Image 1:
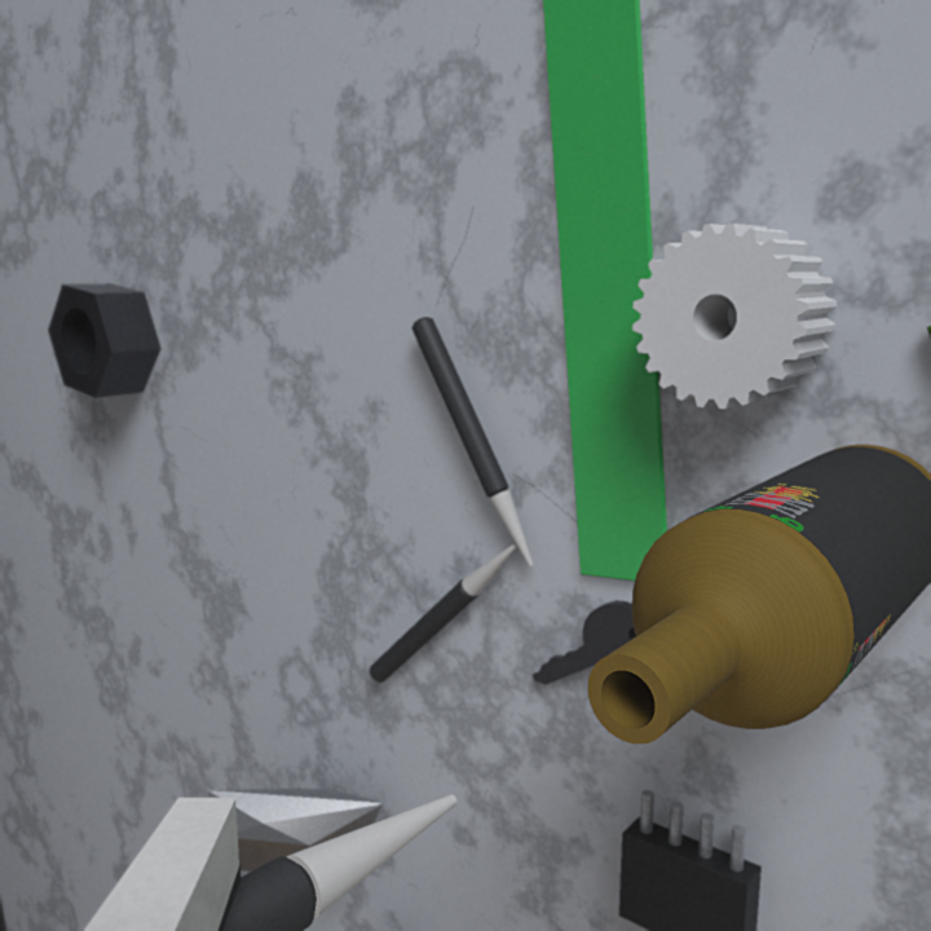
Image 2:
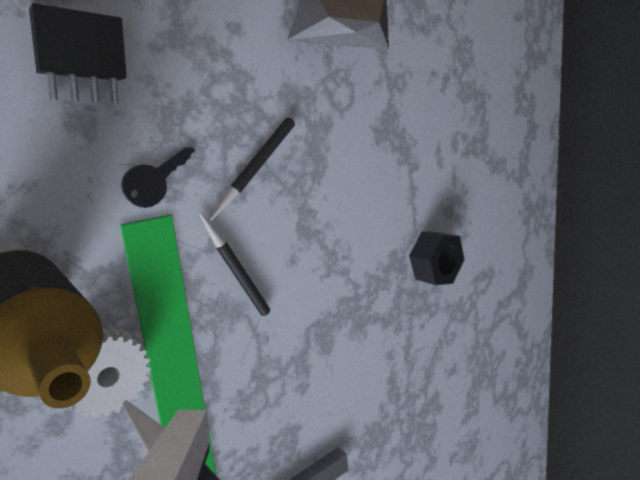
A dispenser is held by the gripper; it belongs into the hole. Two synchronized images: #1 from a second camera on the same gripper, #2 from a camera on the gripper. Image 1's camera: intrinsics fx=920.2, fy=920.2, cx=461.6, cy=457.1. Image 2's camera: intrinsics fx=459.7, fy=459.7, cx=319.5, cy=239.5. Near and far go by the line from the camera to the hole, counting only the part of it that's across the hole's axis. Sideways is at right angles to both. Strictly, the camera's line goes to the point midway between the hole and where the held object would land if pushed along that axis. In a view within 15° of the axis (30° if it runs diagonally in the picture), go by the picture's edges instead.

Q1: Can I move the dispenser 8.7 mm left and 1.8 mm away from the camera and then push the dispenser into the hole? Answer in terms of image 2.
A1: No. Swing the dispenser's rear end 3° left and 3° toward the camera, pivoting on its tip. Then make that move, and guide it straight in.
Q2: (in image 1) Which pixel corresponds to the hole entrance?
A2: [627, 699]
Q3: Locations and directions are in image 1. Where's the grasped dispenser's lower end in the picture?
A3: [452, 799]
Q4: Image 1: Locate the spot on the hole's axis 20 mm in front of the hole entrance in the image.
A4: [538, 766]
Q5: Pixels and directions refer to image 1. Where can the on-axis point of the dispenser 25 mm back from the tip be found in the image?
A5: [264, 908]
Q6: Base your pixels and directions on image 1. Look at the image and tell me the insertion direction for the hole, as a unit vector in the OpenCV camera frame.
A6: [0.62, -0.16, 0.77]
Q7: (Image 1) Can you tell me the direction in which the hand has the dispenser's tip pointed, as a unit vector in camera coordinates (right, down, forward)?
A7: [0.67, -0.12, 0.73]
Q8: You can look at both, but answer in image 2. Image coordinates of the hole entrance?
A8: [65, 386]
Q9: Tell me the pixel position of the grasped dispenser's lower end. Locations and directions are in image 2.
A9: [125, 402]
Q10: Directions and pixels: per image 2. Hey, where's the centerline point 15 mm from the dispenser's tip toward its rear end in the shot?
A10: [153, 436]
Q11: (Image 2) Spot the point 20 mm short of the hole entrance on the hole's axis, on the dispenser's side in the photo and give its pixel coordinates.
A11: [83, 423]
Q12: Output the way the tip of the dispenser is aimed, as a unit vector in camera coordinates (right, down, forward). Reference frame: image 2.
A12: [-0.67, -0.18, 0.72]
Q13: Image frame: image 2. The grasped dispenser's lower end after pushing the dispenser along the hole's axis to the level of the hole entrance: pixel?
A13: [96, 361]
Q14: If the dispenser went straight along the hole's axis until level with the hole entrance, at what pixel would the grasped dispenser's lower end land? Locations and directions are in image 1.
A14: [574, 714]
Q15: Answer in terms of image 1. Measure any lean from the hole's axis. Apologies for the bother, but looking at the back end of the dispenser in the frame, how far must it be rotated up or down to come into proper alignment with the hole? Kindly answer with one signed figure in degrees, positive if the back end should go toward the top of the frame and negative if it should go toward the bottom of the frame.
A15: -4°
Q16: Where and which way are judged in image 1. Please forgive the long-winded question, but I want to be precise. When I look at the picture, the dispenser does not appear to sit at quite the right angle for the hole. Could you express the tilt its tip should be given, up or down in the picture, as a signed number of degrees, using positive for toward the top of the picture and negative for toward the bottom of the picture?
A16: +4°
